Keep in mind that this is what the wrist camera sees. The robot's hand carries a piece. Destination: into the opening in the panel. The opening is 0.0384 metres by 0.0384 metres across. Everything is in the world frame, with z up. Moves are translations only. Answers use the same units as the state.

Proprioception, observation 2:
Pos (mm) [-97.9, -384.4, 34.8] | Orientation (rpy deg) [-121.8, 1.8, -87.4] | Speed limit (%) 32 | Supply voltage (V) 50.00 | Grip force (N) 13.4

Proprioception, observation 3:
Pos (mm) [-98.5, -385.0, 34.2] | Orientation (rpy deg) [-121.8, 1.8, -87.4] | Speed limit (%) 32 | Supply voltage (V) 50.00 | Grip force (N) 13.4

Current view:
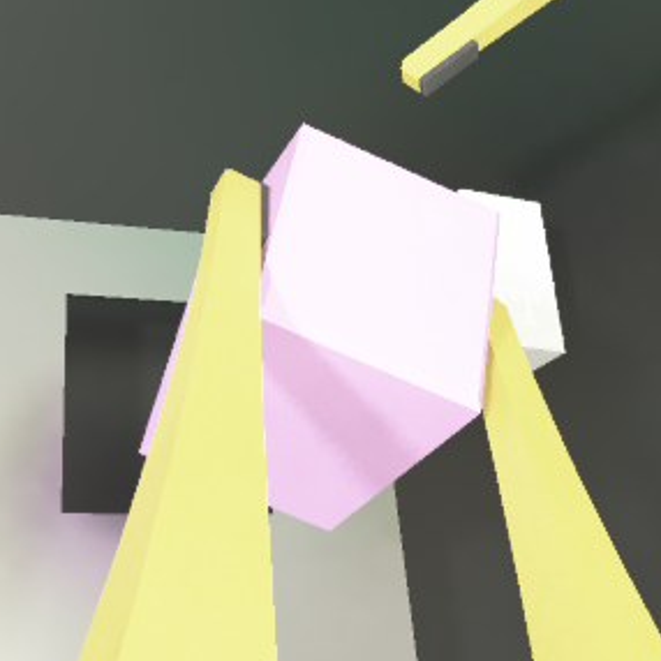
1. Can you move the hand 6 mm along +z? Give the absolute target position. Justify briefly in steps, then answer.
Now at [-98.5, -385.0, 34.2]
Move by [0.0, 0.0, 6.0]
x: -98.5 + 0.0 = -98.5
y: -385.0 + 0.0 = -385.0
z: 34.2 + 6.0 = 40.2
Answer: [-98.5, -385.0, 40.2]
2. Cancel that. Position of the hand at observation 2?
[-97.9, -384.4, 34.8]
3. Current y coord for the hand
-385.0 mm
